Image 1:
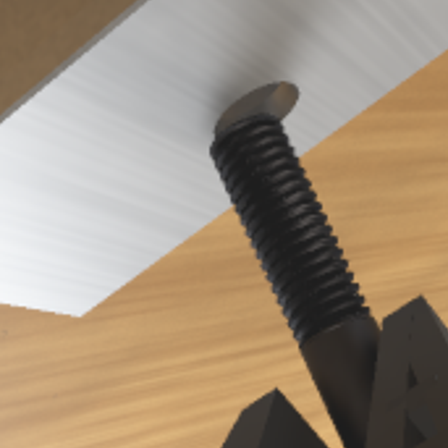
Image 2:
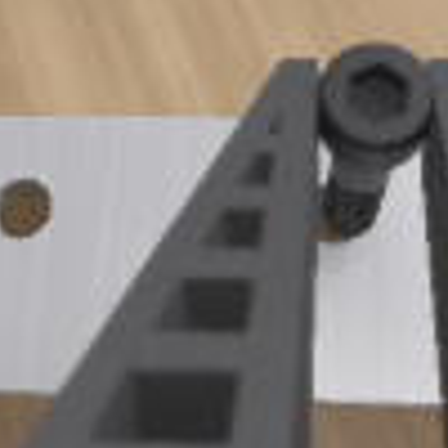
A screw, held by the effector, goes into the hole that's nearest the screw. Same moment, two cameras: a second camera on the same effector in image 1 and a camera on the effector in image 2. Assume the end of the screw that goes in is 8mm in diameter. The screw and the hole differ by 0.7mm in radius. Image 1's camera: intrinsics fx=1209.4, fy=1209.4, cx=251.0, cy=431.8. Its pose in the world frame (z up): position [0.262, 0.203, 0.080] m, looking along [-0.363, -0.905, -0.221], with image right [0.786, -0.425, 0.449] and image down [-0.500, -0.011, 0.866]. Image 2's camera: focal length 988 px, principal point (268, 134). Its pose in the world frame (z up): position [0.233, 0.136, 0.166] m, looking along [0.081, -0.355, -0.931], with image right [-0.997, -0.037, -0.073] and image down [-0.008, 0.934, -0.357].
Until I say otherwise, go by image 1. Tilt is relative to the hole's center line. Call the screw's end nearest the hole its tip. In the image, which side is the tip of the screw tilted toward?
Right
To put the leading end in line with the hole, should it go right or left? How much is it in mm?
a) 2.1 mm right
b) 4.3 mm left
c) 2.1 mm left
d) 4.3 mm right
a
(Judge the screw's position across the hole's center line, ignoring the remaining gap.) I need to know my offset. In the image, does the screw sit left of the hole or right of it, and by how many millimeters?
Left of it, 2.1 mm
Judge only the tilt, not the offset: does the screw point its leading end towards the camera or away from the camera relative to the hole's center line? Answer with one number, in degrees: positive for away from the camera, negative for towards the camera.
0
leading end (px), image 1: (244, 136)
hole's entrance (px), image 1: (256, 113)
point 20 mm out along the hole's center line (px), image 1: (352, 284)
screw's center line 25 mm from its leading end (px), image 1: (349, 360)
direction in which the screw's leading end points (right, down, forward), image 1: [-0.40, -0.89, 0.21]
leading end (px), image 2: (349, 212)
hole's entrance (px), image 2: (335, 213)
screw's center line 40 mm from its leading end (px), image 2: (374, 110)
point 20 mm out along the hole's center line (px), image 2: (333, 168)
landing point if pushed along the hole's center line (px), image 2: (349, 215)
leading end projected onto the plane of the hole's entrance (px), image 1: (238, 125)
